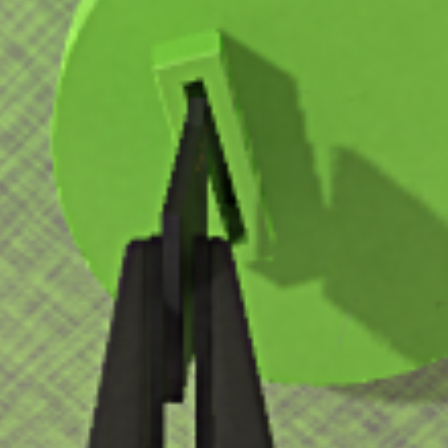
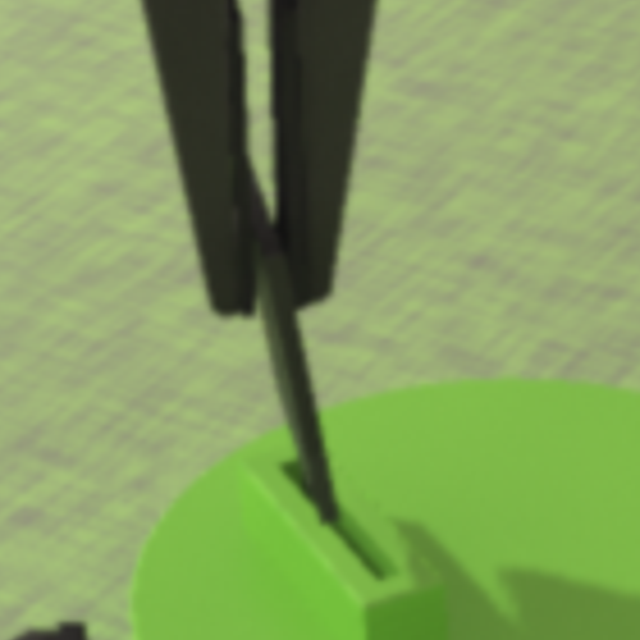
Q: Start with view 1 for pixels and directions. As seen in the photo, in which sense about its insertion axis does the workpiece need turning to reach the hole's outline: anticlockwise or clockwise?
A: anticlockwise
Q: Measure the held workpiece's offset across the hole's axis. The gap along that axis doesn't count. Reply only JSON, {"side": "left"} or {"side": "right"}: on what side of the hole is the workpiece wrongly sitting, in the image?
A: {"side": "left"}
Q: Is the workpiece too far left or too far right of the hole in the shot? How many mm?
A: Left, 2.3 mm
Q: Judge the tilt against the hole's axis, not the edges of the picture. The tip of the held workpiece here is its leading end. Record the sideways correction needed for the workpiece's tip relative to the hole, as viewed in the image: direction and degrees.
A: Left, 6°
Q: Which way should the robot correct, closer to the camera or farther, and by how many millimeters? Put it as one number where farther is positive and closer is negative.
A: +1.0 mm
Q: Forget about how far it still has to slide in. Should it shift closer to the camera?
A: No
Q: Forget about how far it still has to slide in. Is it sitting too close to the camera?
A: Yes
